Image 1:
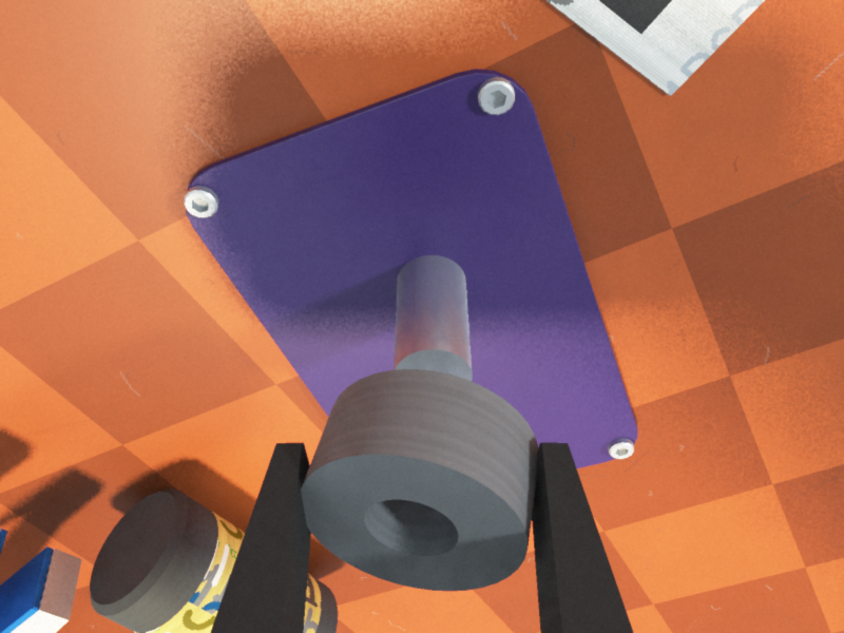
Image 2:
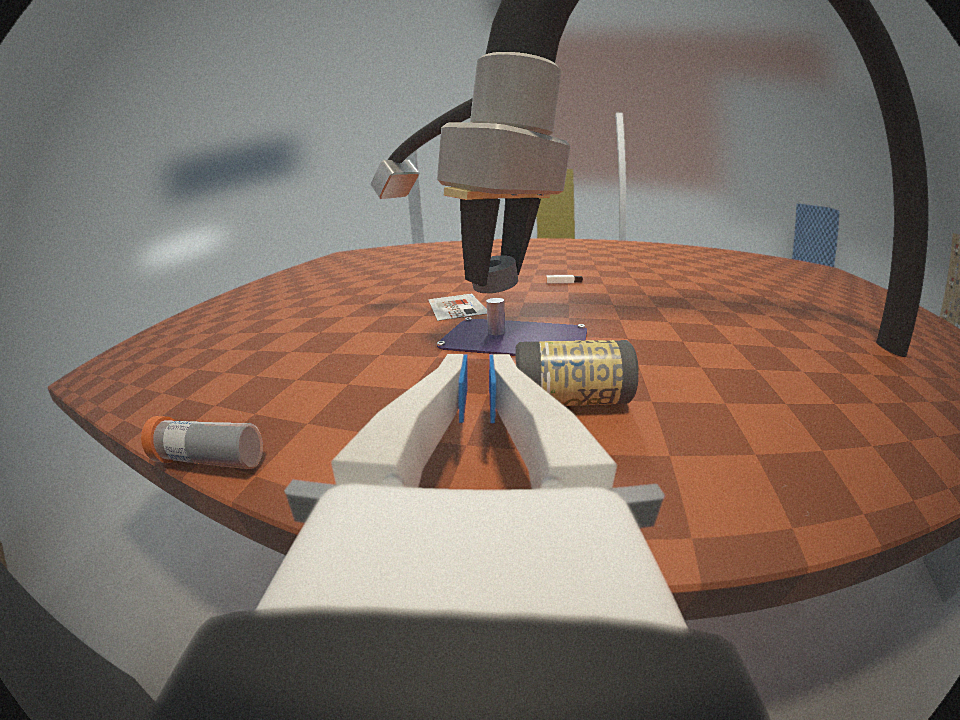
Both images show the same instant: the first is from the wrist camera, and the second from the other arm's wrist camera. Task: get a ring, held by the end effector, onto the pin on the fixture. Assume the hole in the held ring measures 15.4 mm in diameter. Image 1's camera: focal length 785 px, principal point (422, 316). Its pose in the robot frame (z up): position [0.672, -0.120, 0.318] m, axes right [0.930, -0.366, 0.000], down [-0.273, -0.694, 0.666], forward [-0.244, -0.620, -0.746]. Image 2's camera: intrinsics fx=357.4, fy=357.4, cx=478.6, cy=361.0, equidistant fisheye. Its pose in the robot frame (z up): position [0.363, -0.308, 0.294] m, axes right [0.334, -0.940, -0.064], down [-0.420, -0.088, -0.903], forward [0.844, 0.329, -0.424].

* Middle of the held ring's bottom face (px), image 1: (432, 442)
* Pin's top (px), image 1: (432, 377)
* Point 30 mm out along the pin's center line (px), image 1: (434, 513)
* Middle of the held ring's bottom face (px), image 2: (495, 283)
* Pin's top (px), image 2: (495, 300)
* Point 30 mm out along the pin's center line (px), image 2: (493, 264)
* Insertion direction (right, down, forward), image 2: [0.06, 0.90, 0.42]
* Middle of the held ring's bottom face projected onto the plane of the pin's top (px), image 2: (496, 300)
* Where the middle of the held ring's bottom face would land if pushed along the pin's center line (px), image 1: (431, 383)
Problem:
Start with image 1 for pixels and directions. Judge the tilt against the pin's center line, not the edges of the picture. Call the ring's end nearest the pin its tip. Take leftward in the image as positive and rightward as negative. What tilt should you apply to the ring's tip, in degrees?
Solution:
12°
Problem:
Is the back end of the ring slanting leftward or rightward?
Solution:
It slants leftward.
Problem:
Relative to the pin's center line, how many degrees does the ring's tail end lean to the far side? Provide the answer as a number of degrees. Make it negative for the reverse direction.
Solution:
1
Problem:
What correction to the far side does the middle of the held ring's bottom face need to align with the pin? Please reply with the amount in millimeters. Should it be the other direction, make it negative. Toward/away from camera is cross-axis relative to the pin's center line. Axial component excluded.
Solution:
-1
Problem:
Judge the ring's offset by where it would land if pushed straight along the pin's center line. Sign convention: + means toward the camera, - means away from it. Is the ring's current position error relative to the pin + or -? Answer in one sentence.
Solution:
The error is -.
